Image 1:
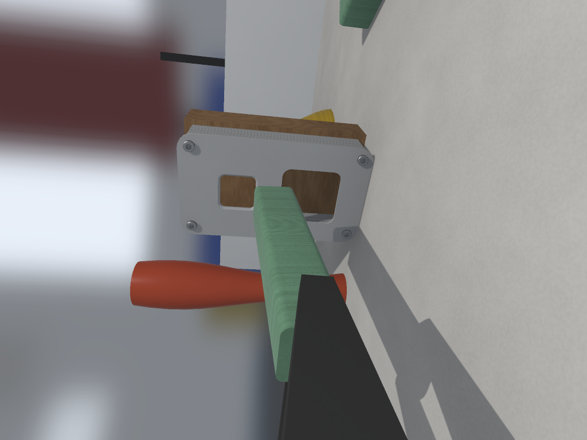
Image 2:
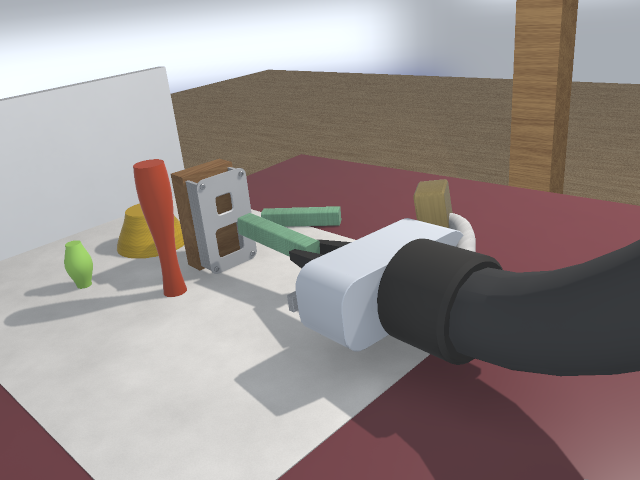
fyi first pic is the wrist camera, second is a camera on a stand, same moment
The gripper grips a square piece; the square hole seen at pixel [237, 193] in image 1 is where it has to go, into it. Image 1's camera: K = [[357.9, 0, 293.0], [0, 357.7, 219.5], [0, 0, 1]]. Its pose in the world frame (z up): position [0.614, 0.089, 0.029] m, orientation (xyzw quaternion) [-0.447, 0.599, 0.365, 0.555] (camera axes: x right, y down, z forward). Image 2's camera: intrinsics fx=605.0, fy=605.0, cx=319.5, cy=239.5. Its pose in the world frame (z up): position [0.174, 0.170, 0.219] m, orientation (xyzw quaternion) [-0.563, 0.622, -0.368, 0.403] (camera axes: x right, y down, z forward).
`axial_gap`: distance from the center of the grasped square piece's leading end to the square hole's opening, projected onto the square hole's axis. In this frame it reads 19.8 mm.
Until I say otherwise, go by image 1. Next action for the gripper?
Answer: Tilt the square piece's rear end 5° left and 4° away from the camera, pivoting on its tip. Shift the square piece 16 mm left and 5 mm away from the camera. Then slide it straight in.
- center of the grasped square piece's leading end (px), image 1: (272,204)
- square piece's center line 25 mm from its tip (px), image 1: (280,231)
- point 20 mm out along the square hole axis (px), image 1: (234,213)
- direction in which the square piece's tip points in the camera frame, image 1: [-0.16, -0.45, 0.88]
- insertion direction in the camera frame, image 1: [-0.07, -0.50, 0.86]
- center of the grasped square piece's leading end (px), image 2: (245,223)
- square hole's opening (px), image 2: (224,203)
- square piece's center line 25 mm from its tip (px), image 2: (264,231)
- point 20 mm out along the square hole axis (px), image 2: (237,208)
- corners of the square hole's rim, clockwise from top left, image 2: (215,197), (230,192), (233,209), (218,215)
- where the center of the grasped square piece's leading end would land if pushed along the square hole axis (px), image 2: (232,218)
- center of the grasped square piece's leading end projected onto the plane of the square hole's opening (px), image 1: (272,185)
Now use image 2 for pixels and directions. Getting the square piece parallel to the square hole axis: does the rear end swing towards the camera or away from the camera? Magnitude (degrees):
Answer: 6° towards
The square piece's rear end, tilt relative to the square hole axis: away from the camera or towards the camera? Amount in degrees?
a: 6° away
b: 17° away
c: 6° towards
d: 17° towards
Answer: a
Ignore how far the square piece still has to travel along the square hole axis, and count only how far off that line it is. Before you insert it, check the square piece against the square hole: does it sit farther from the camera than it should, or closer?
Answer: Farther
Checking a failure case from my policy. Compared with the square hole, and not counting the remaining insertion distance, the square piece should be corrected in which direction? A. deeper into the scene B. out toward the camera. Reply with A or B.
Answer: B
